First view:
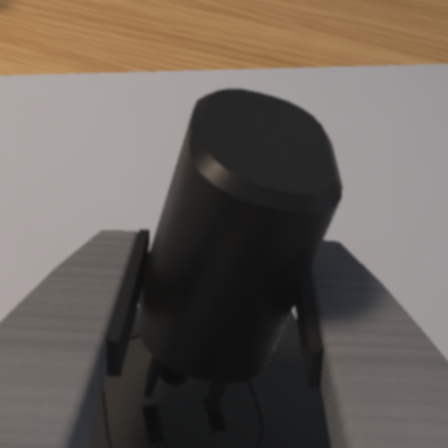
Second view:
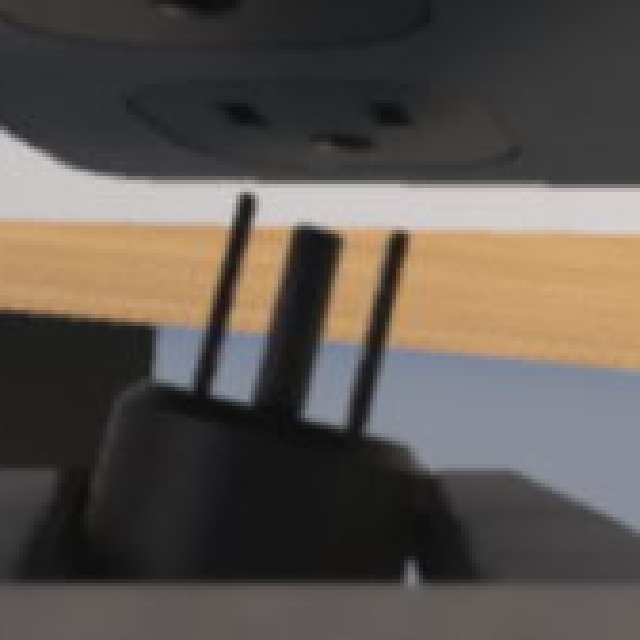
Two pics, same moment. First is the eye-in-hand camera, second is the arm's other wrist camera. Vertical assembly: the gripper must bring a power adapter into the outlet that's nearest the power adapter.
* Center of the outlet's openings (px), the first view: [179, 395]
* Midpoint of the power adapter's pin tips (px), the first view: [182, 370]
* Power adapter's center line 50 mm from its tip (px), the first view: [256, 169]
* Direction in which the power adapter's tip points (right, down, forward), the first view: [-0.27, 0.86, 0.43]
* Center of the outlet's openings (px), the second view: [326, 128]
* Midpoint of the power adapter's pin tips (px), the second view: [322, 222]
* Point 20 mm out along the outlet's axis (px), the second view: [313, 362]
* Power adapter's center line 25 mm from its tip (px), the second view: [252, 517]
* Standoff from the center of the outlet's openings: 8.2 mm
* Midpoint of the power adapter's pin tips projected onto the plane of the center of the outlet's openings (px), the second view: [327, 127]
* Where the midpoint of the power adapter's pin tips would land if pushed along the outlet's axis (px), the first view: [179, 397]

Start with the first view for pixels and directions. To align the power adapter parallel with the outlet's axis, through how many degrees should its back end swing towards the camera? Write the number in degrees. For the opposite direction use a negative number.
3

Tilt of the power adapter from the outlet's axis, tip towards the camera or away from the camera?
Towards

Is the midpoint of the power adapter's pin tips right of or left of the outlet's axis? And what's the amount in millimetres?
0.0 mm

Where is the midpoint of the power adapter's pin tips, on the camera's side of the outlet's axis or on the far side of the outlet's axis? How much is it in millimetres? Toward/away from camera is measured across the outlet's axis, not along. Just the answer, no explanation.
Camera's side, 0.4 mm

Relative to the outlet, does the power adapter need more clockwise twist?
No.

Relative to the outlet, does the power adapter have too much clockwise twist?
Yes.

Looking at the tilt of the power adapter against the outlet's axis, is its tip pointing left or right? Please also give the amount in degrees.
Left, 10°

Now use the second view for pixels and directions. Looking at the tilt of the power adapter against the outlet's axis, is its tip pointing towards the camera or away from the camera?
Towards
